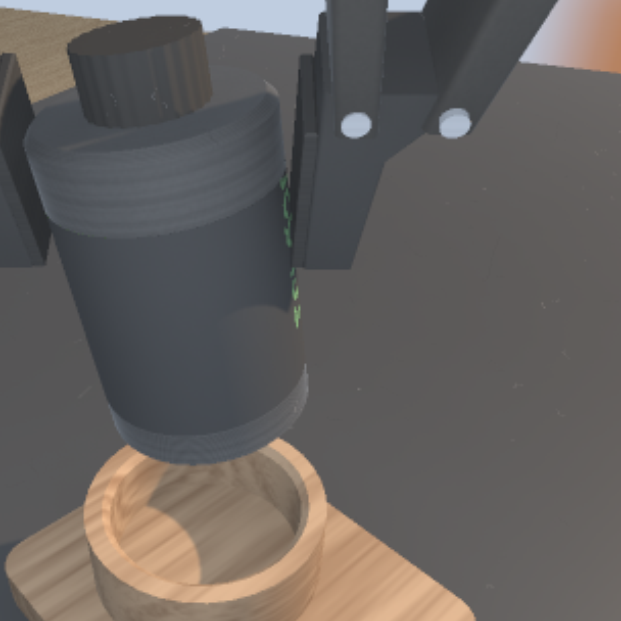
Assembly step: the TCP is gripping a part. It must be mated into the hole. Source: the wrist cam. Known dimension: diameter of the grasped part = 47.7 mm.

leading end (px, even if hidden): x=211, y=399
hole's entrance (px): x=206, y=500
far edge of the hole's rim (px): x=204, y=436
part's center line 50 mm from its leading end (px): x=172, y=214
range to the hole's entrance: 20.2 cm
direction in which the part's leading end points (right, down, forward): [0.13, 0.78, 0.61]
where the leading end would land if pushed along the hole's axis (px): x=214, y=499
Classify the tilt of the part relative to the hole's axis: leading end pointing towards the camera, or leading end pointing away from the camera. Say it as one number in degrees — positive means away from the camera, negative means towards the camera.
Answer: 2
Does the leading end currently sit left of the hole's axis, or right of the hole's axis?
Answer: right
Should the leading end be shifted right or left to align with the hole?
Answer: left
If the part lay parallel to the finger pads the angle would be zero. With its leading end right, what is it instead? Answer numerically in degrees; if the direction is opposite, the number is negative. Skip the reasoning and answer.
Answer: 8
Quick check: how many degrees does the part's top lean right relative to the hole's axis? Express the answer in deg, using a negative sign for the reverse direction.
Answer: -8
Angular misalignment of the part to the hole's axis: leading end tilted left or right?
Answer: right
